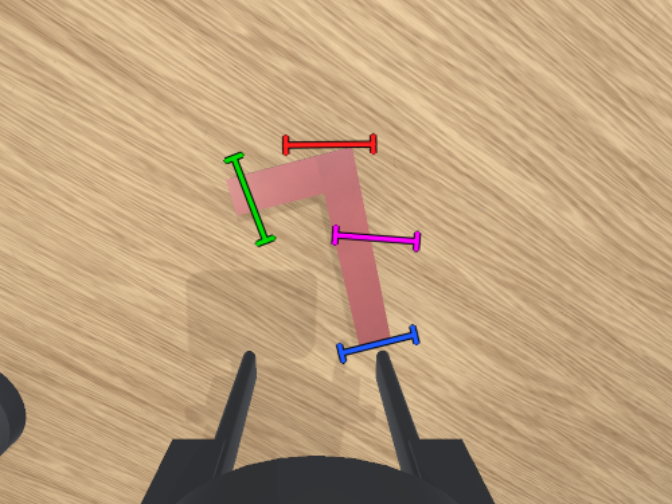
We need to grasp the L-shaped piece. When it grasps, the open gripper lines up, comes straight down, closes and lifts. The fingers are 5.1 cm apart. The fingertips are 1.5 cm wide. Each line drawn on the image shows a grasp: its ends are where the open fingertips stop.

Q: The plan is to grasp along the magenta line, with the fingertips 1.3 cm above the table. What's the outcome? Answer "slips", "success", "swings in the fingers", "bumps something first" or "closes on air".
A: bumps something first
